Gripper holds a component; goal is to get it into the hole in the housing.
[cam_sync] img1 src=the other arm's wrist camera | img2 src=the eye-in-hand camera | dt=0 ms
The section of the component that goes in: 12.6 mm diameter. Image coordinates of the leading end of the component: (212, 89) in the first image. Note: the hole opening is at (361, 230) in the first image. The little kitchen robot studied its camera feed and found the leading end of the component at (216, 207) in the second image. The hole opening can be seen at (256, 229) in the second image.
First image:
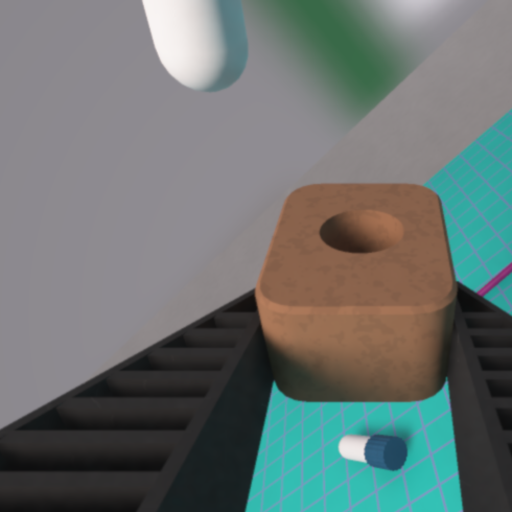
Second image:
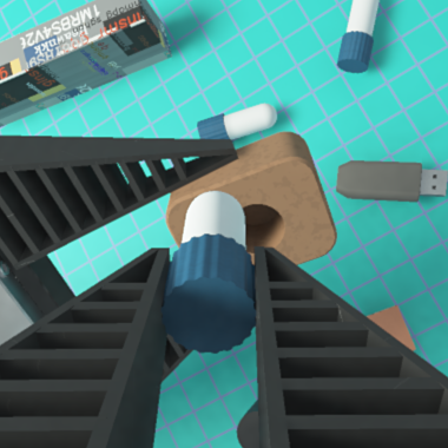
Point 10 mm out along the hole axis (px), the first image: (359, 179)
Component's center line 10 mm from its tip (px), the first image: (195, 12)
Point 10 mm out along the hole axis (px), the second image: (258, 247)
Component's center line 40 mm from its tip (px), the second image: (209, 315)
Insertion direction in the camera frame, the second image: [0.00, -0.55, 0.83]
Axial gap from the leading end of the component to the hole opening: 25.4 mm
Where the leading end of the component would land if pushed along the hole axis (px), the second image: (219, 165)
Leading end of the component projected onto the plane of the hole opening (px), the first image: (244, 236)
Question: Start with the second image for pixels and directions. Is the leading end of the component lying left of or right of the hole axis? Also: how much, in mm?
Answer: Left, 10.1 mm
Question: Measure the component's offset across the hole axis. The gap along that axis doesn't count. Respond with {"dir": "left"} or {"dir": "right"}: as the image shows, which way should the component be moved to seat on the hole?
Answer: {"dir": "right"}
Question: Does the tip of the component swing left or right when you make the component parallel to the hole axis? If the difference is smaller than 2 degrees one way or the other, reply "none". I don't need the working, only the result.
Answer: none
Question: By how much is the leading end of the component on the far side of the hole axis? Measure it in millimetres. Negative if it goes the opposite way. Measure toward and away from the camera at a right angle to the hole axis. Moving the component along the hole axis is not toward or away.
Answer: -19.1
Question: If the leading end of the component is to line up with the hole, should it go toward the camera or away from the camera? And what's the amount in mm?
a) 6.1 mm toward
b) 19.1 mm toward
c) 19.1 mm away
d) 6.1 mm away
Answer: c
